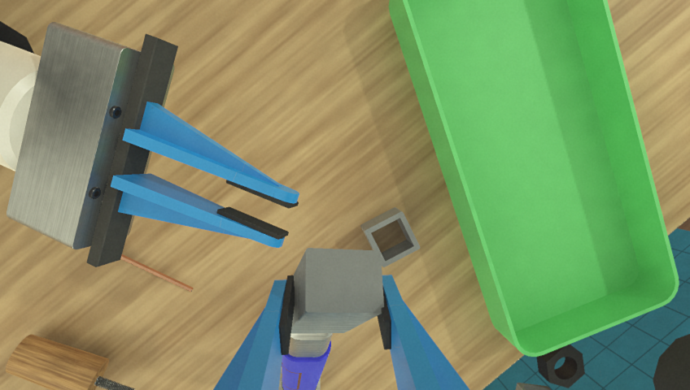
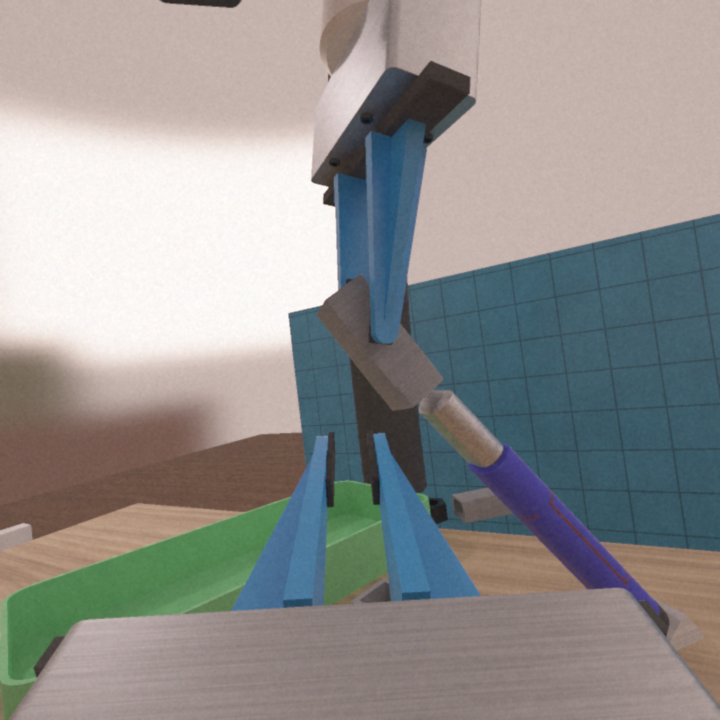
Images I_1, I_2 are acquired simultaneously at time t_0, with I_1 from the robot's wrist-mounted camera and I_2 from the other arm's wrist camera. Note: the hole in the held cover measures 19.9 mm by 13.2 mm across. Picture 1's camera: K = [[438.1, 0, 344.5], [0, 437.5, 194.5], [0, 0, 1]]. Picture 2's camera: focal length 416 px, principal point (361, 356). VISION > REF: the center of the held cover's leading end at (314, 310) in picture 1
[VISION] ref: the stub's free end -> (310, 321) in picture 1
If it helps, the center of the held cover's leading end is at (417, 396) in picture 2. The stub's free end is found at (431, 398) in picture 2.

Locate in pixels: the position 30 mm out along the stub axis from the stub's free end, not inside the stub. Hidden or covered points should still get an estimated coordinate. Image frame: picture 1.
(314, 295)
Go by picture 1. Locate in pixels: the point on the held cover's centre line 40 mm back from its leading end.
(337, 287)
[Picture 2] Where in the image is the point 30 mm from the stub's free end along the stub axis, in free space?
(378, 343)
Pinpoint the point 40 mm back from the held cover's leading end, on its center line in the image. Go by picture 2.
(353, 315)
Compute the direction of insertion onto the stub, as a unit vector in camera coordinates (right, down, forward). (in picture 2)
[0.69, 0.71, 0.16]
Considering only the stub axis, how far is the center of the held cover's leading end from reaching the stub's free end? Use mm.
4.5 mm
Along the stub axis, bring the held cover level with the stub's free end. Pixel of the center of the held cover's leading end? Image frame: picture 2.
(425, 404)
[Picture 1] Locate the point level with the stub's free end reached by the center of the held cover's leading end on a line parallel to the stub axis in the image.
(314, 313)
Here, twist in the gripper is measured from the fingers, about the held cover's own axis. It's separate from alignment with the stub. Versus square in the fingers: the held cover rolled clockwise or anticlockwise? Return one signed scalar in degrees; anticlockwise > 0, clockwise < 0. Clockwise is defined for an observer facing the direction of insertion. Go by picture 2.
-1.3
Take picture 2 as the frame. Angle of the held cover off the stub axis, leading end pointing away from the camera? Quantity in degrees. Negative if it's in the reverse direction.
-8.4
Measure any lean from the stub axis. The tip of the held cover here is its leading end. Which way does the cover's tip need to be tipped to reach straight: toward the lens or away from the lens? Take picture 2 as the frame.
Away from the lens, by 8.4°.
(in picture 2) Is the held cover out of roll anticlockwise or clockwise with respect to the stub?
Anticlockwise
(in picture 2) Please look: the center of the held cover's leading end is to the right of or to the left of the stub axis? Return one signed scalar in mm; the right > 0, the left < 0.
-3.4
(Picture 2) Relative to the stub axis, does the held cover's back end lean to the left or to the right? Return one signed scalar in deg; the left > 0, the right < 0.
-5.6
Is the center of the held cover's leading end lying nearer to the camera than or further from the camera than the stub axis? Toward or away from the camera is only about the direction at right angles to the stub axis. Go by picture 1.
Further
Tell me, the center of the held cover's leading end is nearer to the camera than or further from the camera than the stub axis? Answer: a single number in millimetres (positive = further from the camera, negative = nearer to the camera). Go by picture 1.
3.3
